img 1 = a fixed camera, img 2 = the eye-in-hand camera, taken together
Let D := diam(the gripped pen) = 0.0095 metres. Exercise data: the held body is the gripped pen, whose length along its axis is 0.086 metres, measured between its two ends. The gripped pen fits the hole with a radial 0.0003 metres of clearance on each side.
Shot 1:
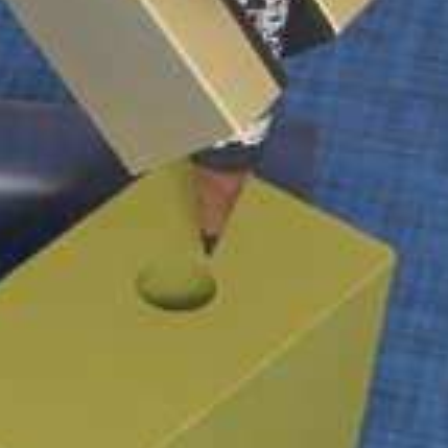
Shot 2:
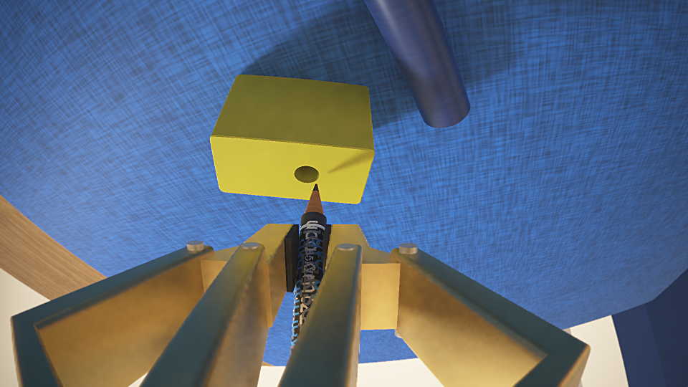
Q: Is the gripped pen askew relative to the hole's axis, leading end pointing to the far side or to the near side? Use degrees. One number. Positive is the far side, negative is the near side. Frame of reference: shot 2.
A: 0

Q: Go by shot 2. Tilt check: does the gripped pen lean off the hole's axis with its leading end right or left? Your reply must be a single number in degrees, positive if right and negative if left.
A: 0

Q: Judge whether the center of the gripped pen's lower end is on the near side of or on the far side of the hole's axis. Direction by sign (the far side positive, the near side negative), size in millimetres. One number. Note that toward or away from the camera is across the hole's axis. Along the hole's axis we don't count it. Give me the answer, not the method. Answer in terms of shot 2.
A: 1

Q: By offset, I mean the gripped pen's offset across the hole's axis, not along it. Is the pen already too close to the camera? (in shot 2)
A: No

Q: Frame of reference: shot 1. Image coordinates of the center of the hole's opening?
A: (175, 285)

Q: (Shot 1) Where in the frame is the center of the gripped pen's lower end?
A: (208, 253)

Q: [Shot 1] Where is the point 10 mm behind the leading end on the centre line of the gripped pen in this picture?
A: (217, 191)

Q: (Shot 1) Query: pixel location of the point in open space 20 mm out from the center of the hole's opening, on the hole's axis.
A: (192, 160)

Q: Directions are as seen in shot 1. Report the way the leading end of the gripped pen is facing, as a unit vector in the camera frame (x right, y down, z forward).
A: [0.06, 0.71, 0.70]

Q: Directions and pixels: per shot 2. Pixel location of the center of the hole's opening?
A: (306, 174)

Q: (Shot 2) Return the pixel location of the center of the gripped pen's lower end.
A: (316, 184)

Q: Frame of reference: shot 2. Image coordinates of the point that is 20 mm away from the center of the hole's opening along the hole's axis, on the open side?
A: (303, 215)

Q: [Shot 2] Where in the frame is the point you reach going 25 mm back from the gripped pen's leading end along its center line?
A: (312, 238)

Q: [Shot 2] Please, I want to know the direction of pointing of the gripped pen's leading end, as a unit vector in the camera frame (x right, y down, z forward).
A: [0.00, -0.78, 0.63]

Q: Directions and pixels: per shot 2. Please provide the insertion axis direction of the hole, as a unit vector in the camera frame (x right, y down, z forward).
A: [0.00, -0.77, 0.63]

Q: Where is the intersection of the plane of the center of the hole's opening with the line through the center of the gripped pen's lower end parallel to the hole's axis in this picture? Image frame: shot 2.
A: (316, 177)

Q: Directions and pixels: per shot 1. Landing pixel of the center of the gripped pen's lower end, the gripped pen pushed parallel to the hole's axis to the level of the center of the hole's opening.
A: (205, 275)
